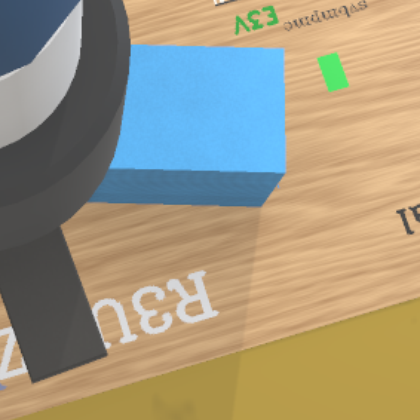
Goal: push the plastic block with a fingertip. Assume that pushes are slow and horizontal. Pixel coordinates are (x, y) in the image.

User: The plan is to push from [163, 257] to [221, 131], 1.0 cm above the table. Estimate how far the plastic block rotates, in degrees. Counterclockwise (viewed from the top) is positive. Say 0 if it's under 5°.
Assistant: 43

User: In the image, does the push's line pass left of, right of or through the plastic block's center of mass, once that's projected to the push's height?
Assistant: Right of it

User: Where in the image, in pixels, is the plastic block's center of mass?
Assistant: [165, 128]

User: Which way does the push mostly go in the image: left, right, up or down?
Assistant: up
